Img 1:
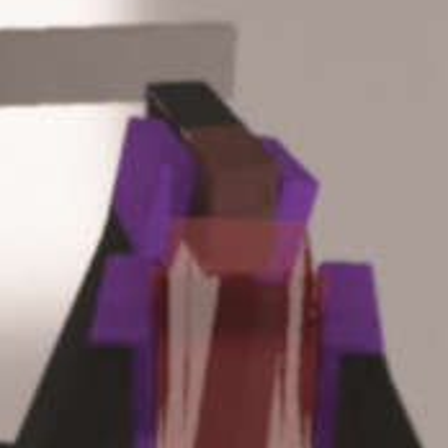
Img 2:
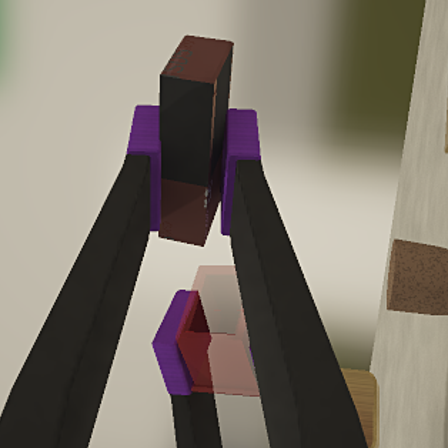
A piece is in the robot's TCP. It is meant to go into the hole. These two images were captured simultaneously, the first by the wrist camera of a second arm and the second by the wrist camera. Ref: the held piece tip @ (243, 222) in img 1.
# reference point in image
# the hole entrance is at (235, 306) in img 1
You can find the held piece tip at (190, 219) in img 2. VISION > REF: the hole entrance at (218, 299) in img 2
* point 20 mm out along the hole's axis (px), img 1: (235, 257)
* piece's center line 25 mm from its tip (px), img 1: (205, 171)
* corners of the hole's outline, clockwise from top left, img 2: (205, 272), (248, 272), (233, 331), (187, 329)
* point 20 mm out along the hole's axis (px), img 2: (201, 251)
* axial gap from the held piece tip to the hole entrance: 30.1 mm
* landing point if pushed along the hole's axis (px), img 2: (216, 293)
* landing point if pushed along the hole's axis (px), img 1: (244, 291)
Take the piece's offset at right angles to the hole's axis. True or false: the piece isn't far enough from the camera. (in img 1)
True
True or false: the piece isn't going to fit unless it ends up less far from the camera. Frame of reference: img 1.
False
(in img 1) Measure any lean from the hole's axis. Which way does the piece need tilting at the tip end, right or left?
Left
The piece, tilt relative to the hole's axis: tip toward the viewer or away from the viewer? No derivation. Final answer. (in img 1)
away
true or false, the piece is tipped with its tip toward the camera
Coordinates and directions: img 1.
false
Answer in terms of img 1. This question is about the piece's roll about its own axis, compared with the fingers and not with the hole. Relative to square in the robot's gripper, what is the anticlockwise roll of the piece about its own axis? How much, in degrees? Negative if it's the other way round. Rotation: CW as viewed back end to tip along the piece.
-13
